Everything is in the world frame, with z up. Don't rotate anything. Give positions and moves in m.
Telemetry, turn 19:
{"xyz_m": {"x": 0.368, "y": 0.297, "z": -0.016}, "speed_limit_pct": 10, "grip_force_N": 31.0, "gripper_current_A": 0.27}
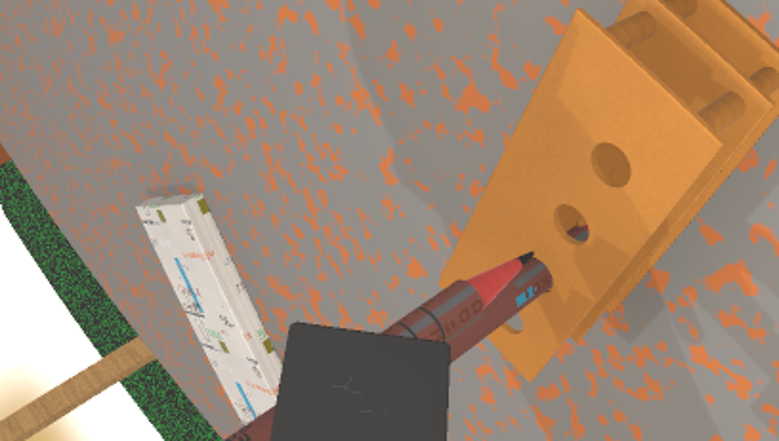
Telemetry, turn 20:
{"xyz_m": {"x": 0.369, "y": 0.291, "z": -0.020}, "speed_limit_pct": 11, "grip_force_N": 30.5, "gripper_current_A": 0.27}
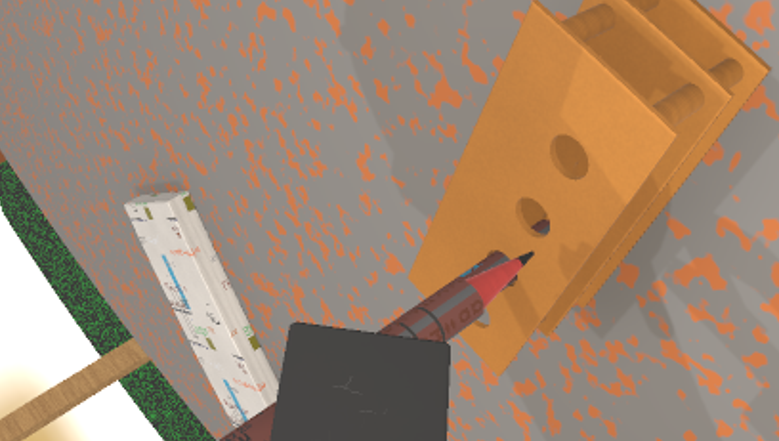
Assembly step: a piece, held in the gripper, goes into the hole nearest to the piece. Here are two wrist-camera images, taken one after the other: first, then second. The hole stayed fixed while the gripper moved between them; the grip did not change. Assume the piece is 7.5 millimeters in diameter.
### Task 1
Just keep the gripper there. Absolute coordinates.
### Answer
{"x": 0.369, "y": 0.291, "z": -0.020}

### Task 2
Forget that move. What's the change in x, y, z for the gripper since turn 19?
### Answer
{"x": 0.001, "y": -0.006, "z": -0.004}
